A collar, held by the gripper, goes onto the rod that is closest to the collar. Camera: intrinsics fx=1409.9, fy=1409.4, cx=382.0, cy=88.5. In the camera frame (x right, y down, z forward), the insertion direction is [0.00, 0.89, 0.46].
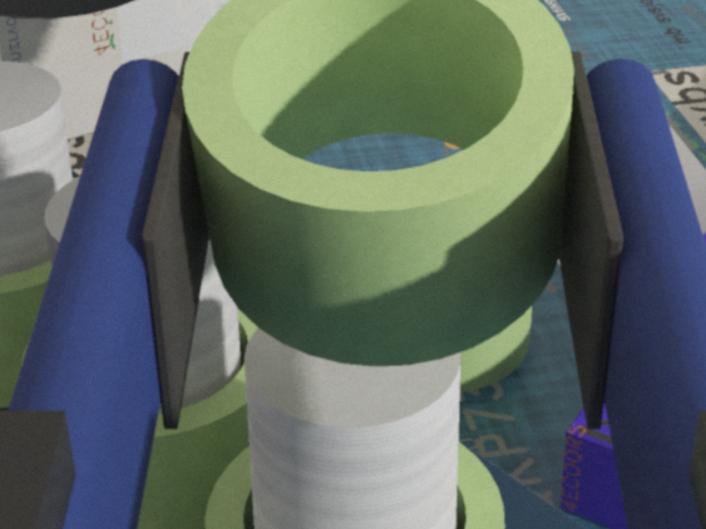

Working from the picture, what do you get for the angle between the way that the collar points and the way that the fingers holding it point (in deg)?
79.9 deg

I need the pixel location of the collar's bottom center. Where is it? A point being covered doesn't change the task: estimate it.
x=386, y=224

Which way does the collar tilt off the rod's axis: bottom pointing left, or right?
right

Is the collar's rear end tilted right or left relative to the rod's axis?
left

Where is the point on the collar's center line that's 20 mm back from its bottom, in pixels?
x=378, y=82

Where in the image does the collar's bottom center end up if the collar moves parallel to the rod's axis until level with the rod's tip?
x=386, y=383

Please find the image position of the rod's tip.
x=352, y=354

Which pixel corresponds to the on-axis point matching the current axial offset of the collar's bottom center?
x=350, y=198

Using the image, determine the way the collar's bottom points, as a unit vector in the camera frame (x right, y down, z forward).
[0.04, 0.74, 0.68]

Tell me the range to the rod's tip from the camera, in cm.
16.4 cm

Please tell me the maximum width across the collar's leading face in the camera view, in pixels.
350 px

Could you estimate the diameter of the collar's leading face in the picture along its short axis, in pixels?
262 px

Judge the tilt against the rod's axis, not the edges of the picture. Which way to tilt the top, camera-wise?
Away from the camera.

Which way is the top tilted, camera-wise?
Toward the camera.

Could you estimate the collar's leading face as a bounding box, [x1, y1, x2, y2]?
[213, 105, 562, 368]

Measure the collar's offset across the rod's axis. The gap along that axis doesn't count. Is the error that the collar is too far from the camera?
No
